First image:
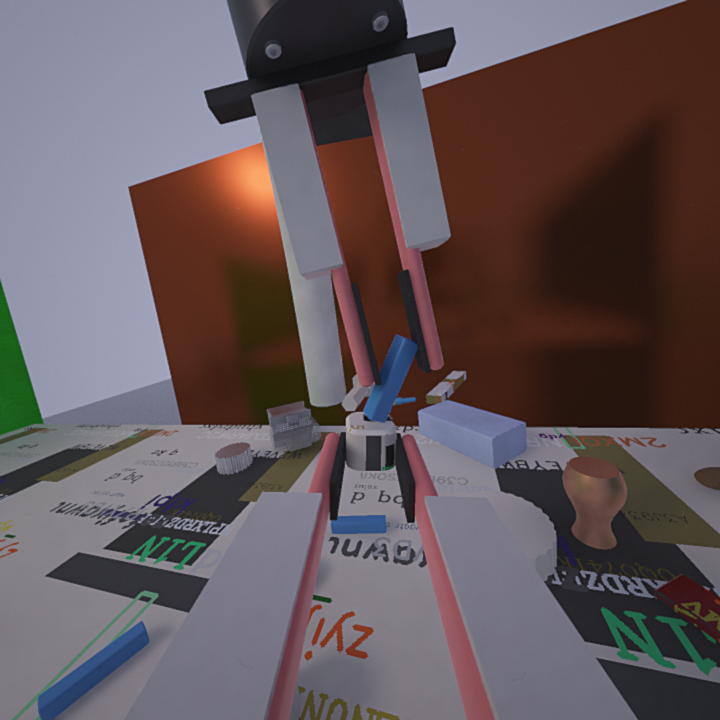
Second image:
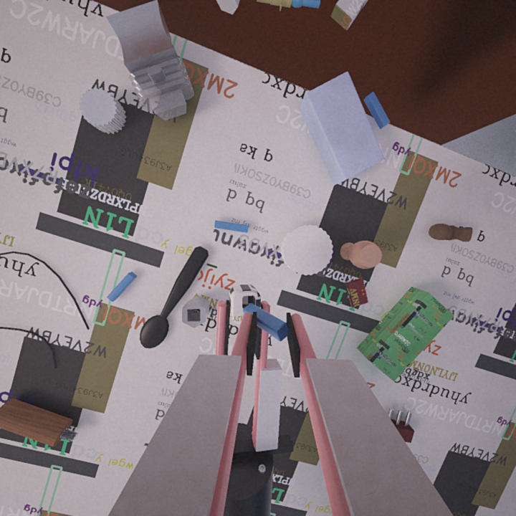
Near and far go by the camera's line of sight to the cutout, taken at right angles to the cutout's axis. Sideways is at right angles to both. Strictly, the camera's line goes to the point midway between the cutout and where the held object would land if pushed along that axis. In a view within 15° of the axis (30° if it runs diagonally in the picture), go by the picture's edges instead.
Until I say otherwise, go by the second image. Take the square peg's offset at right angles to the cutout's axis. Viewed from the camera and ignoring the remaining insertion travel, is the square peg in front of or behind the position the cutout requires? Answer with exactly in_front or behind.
behind
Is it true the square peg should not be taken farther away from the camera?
Yes
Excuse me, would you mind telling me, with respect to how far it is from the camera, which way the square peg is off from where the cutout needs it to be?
Too far from the camera
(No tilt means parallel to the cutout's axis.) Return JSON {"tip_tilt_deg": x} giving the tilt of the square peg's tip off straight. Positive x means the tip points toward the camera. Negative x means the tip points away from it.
{"tip_tilt_deg": 10}
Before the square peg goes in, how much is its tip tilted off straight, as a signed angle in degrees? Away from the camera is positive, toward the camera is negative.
-10°
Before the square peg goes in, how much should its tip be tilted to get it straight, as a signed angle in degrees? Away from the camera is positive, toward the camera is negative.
+10°
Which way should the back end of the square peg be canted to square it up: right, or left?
It should be canted left.
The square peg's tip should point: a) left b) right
b
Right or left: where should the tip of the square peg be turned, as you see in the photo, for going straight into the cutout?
right
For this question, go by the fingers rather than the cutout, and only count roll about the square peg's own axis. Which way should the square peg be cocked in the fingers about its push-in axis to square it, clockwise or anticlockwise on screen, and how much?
clockwise, 24°
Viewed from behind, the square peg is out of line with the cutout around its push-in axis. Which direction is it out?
Counterclockwise
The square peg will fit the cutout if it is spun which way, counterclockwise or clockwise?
clockwise
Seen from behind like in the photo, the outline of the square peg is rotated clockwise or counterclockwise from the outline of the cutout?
counterclockwise
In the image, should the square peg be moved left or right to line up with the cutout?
Right
